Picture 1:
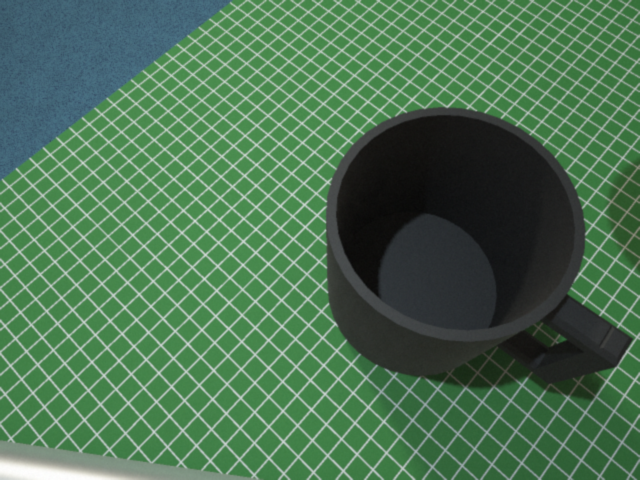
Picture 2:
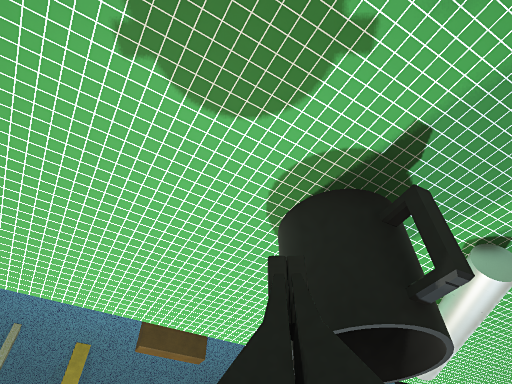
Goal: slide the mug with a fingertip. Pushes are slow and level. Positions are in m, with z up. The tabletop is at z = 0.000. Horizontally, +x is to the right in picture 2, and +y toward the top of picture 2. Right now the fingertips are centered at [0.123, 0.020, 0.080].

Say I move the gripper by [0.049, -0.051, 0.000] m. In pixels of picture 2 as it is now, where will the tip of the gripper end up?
[377, 322]

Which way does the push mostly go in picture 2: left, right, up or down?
right

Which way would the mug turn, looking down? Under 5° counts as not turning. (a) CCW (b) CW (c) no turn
b
